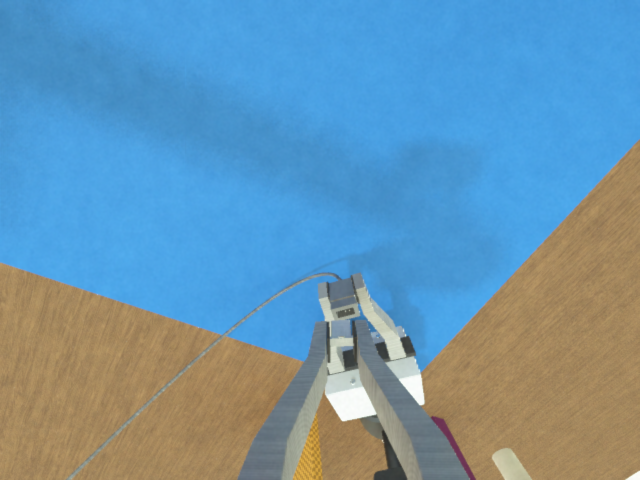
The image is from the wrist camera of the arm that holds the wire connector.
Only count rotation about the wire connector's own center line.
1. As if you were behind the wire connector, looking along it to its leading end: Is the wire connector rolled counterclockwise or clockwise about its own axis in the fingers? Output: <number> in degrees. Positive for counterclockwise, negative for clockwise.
1.7
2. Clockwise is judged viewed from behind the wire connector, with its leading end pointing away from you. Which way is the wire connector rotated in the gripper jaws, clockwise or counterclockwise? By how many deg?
counterclockwise, 1.7°
